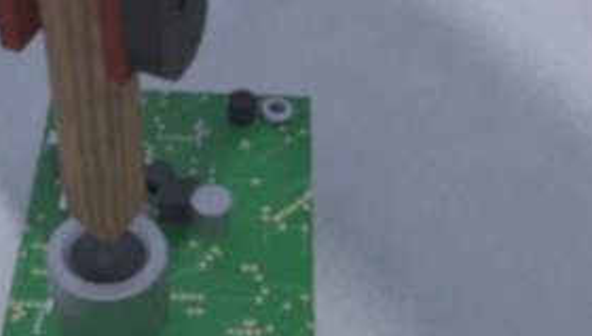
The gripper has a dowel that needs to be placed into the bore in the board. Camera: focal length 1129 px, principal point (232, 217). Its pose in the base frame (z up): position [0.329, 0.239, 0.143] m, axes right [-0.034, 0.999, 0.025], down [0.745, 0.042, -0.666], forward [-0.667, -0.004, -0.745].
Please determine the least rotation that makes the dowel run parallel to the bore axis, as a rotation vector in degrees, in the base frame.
[0, 1, 0]
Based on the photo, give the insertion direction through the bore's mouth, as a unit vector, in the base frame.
[0.00, 0.00, -1.00]
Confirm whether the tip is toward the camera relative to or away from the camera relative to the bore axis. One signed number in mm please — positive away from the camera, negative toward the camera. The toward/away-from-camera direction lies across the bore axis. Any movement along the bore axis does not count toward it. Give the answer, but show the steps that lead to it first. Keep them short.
Tip at (108, 231), bore at (106, 249)
Gap along the axis ≈ 5.3 mm
Pushed straight in, it lands at (111, 259)
Its miss has a component of 10.2 px toward the camera
Scale that way ≈ 6.11 px/mm
Offset = 10.2 / 6.11 = 1.7 mm
=> -1.7
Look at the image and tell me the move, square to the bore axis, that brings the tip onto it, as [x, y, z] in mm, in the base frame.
[-1.6, -0.7, 0.0]
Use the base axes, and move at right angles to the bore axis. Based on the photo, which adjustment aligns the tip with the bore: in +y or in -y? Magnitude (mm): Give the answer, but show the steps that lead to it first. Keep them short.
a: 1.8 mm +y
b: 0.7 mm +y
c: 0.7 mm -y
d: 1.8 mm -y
Move right ≈ -0.4 mm, along [-0.17, 0.98, 0.00]
Move away from the camera ≈ 1.7 mm, along [-0.98, -0.17, 0.00]
y: -0.4 × 0.98 + 1.7 × -0.17 = -0.7 mm
=> c
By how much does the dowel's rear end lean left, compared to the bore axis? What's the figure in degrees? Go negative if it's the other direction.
0
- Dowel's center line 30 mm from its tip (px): (90, 33)
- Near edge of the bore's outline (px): (109, 279)
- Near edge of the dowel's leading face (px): (109, 240)
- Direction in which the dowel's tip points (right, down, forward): [-0.02, 0.68, 0.73]
